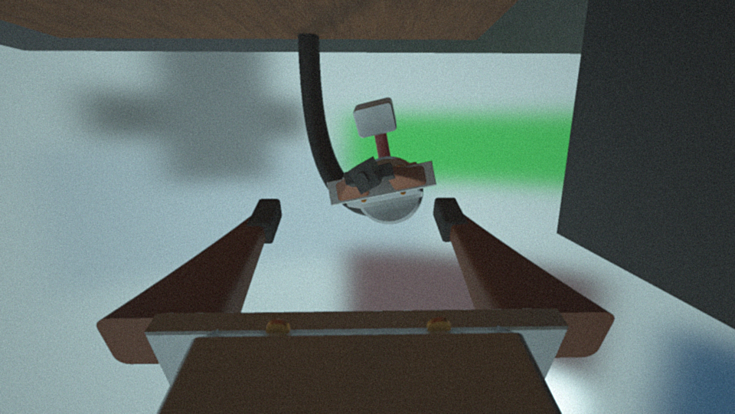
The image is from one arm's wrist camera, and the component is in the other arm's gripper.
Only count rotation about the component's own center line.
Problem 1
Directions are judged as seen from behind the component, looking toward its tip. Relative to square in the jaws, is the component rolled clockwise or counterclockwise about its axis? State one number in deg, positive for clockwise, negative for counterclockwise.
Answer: +17
